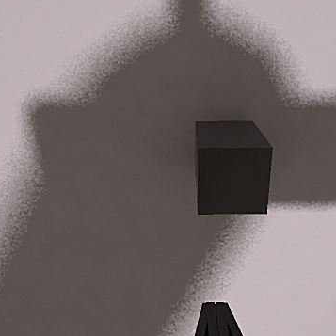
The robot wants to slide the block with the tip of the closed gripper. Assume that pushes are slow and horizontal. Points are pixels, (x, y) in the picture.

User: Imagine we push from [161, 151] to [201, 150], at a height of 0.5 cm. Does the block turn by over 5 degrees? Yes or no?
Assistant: No

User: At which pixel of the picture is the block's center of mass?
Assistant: [227, 163]
